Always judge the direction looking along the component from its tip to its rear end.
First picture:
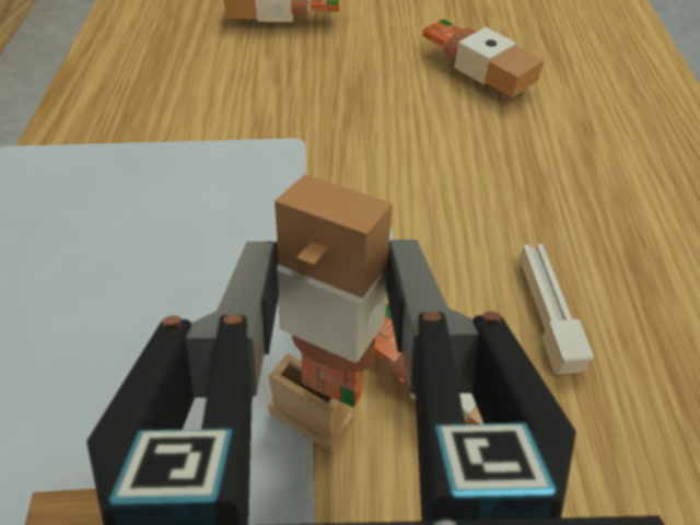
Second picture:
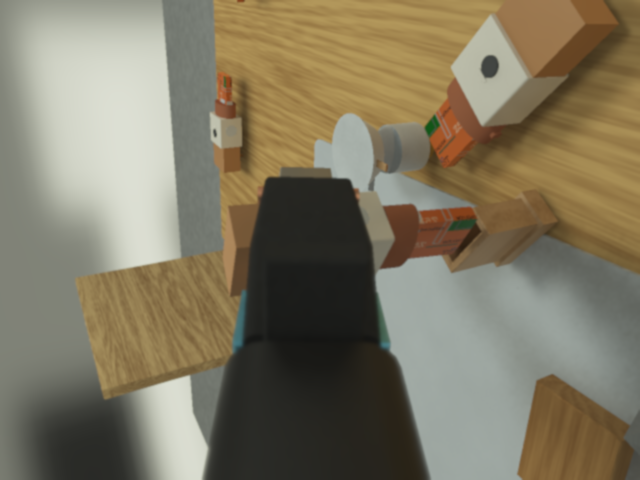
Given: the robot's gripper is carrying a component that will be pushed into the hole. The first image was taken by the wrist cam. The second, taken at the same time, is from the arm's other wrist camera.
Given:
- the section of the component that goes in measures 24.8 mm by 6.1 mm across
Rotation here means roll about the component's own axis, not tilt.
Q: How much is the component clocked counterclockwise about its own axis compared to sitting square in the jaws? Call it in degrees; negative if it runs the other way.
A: 30
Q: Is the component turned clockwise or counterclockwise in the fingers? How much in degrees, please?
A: 30° counterclockwise
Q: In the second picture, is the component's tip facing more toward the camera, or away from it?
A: away
